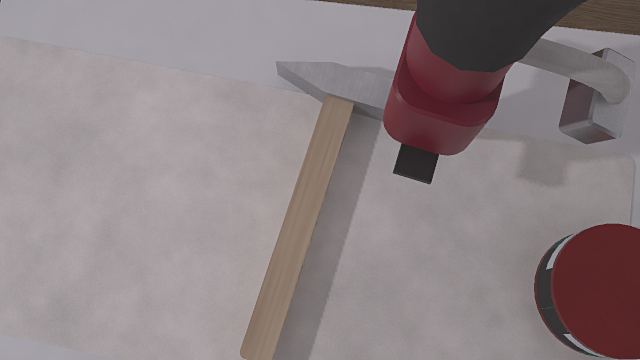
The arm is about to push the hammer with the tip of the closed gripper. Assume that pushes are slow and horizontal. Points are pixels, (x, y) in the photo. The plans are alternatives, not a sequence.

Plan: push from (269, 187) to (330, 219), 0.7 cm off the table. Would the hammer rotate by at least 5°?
Yes

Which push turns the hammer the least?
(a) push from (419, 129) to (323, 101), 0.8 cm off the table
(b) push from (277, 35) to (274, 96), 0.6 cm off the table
(a)

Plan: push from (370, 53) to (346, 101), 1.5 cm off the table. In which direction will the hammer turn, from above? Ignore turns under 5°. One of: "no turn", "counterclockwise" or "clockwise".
no turn
